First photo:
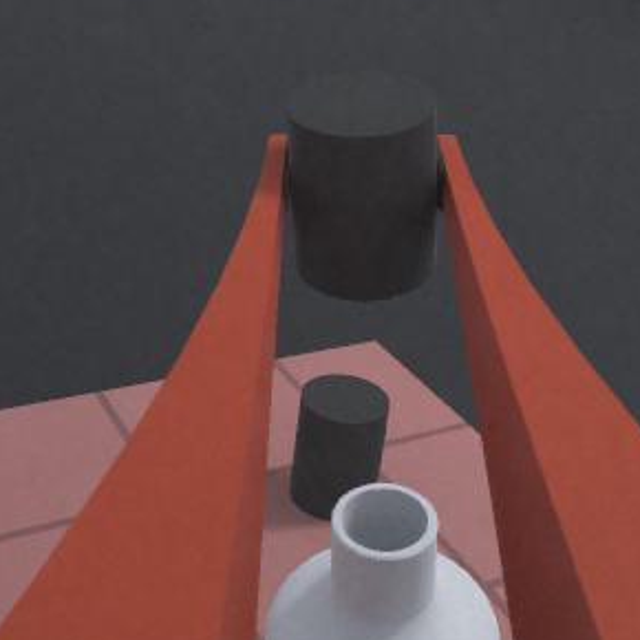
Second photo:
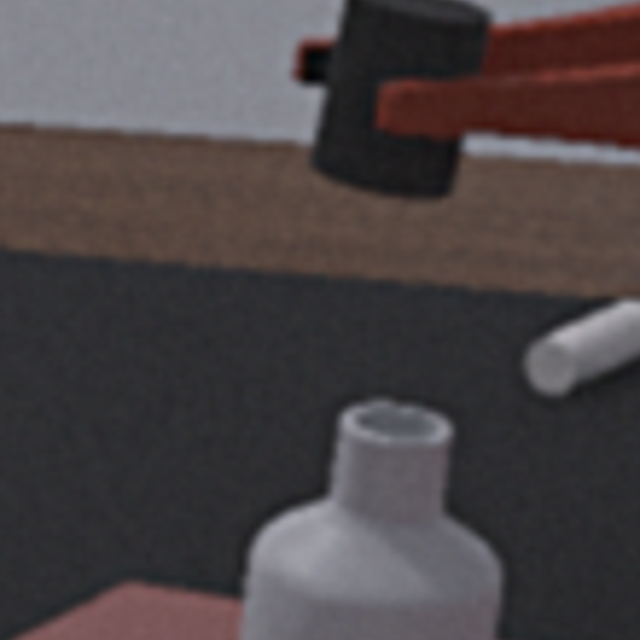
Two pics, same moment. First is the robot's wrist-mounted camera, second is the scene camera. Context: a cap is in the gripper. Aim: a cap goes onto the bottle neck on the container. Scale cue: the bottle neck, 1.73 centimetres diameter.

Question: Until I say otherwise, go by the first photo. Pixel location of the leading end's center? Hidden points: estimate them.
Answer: [365, 260]
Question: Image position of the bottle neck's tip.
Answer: [384, 518]
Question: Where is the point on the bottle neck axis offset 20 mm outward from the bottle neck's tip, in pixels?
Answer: [386, 415]
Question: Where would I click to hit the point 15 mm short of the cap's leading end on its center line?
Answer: [363, 177]
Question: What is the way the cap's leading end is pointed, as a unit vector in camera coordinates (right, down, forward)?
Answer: [0.03, 0.91, 0.41]
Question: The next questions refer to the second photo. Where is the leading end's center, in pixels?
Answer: [381, 178]
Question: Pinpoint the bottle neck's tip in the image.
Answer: [397, 423]
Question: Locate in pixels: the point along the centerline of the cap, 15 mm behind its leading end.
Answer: [402, 83]
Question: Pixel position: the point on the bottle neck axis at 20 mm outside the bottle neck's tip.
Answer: [414, 301]
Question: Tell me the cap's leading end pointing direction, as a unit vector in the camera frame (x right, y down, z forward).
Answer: [-0.23, 0.96, 0.16]
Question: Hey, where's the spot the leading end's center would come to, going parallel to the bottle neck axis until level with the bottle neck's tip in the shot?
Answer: [345, 435]
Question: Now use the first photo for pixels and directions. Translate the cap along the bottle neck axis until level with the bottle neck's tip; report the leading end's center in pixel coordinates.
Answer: [362, 472]
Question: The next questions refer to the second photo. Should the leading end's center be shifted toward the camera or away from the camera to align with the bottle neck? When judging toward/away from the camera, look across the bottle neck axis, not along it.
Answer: away
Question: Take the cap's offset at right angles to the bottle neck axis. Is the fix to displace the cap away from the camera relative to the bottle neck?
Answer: Yes
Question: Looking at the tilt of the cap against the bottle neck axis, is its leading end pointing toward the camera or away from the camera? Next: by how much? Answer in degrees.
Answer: 1° toward
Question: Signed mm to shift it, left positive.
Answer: -7.6 mm
